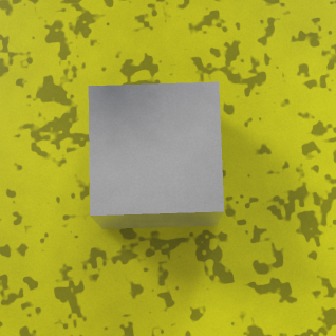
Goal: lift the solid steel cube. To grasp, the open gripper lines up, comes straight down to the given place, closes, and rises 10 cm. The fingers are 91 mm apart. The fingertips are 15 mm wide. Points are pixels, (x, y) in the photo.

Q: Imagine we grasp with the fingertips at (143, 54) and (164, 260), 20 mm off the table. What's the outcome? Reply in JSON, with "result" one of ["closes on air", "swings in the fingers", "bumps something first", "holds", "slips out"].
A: {"result": "holds"}
